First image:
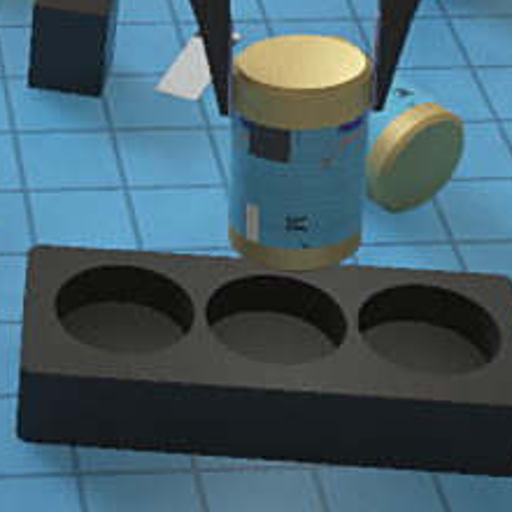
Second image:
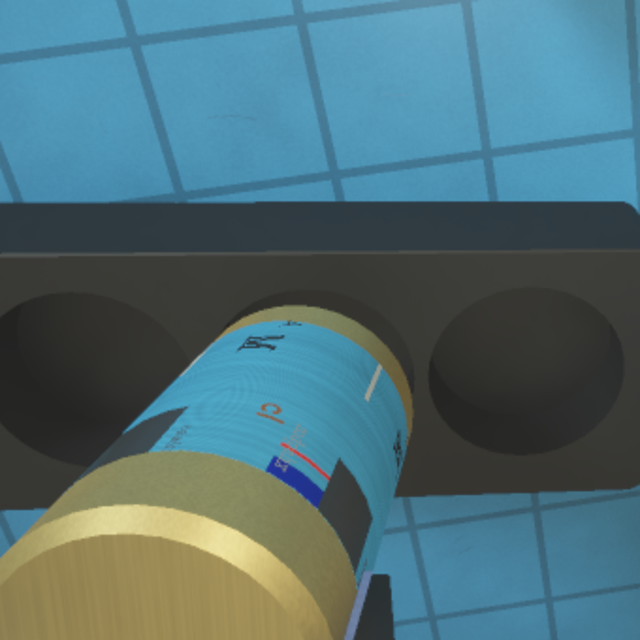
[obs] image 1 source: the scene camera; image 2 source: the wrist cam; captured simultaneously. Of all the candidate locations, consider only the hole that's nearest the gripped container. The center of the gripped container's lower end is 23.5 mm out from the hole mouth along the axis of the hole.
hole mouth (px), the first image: (275, 318)
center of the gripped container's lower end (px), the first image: (294, 242)
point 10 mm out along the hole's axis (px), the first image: (280, 294)
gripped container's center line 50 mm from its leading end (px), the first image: (300, 100)
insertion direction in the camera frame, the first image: [-0.01, 0.76, 0.65]
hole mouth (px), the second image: (313, 379)
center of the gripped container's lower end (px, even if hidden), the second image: (306, 404)
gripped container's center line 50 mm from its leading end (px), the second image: (196, 595)
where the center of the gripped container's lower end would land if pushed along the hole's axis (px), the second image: (324, 339)
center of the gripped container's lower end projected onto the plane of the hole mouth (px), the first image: (284, 299)
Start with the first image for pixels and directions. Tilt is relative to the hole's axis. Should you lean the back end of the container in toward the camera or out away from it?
toward
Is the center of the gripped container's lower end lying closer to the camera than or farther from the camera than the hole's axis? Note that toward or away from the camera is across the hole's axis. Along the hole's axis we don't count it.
farther
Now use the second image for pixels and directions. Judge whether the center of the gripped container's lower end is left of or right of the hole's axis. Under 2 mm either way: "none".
none
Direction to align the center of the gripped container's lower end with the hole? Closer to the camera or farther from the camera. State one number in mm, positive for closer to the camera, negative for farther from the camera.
-10.7
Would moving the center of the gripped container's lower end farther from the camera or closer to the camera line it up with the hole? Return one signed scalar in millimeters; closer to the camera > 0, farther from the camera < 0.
-10.7
